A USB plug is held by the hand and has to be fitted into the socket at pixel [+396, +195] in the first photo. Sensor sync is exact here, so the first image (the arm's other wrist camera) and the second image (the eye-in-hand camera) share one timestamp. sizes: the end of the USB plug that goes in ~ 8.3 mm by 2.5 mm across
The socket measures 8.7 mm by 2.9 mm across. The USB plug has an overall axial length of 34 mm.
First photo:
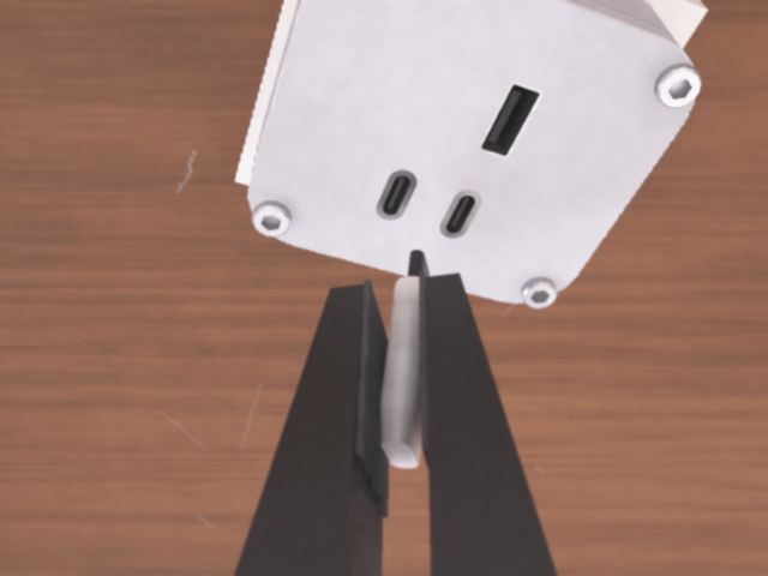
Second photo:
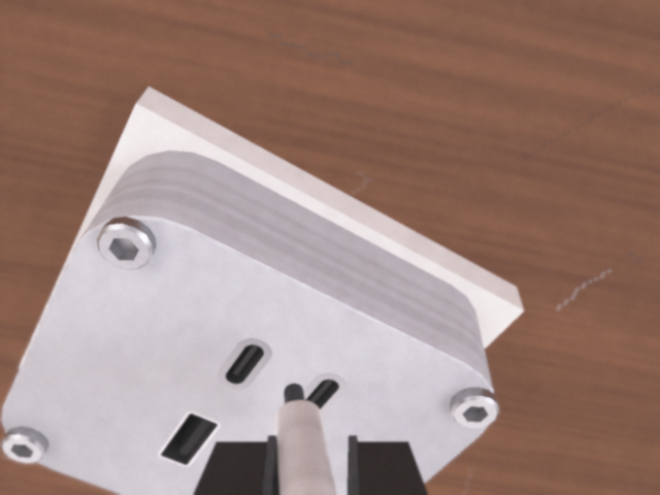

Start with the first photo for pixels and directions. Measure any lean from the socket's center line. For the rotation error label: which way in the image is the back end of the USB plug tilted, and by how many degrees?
Left, 8°

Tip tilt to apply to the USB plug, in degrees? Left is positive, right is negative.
+8°

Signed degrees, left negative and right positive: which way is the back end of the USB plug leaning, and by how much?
-8°

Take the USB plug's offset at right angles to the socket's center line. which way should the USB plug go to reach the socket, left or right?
left

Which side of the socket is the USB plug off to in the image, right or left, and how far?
Right, 3.4 mm

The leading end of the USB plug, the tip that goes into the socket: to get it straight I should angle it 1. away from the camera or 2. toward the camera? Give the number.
1

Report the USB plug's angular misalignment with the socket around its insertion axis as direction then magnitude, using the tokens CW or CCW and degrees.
CCW 31

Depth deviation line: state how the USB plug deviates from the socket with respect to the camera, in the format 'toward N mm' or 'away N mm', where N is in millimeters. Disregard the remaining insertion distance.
away 7.6 mm
